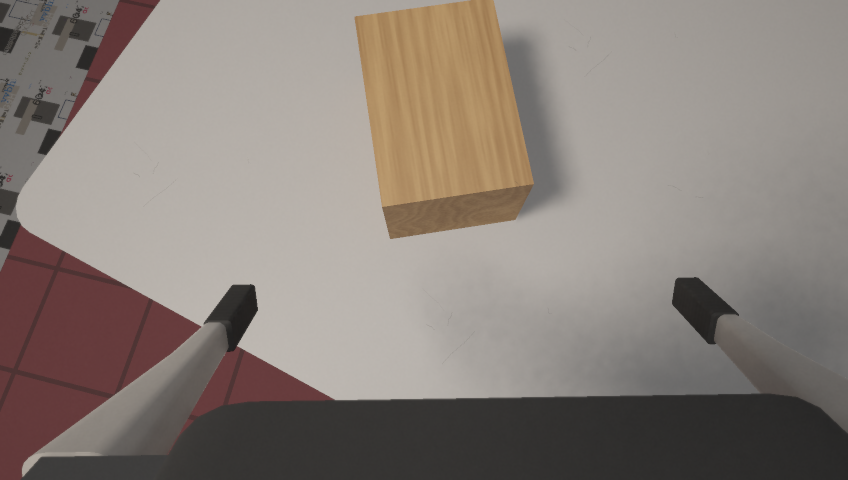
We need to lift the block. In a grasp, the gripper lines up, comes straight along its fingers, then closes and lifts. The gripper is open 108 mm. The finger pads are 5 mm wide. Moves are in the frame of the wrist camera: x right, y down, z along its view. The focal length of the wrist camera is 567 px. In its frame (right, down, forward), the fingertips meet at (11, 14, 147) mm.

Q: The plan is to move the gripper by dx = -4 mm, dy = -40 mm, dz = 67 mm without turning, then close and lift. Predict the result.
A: The fingers miss it, and close on air.

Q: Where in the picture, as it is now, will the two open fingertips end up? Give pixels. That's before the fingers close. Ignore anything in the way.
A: (298, 174) and (583, 169)

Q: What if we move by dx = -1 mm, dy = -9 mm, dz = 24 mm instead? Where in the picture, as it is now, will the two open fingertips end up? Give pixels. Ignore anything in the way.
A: (276, 259) and (632, 254)

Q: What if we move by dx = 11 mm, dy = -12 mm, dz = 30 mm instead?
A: (321, 250) and (667, 244)
